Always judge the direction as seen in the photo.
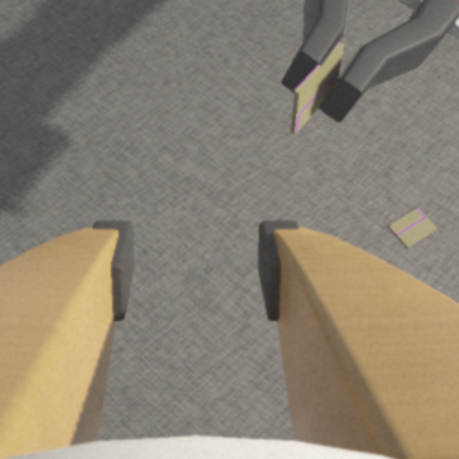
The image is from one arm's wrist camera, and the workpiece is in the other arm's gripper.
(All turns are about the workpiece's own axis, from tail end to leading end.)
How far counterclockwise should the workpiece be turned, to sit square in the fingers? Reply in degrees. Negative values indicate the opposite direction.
-16.9
